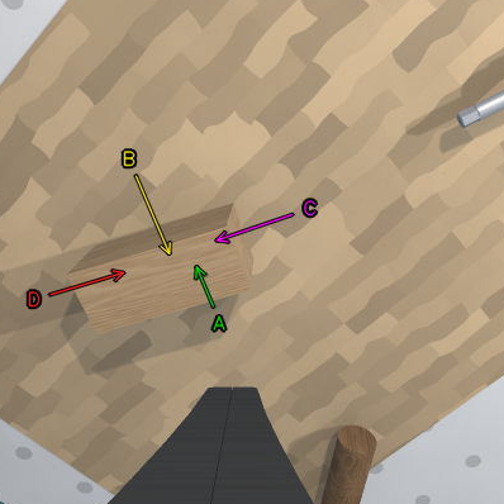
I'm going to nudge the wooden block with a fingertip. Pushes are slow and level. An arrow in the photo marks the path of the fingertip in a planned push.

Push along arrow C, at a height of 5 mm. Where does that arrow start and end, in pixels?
From (292, 214) to (217, 240)

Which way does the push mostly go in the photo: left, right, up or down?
left

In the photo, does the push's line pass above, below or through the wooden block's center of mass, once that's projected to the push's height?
Through it

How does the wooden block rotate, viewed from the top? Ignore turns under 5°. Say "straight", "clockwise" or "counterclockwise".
straight
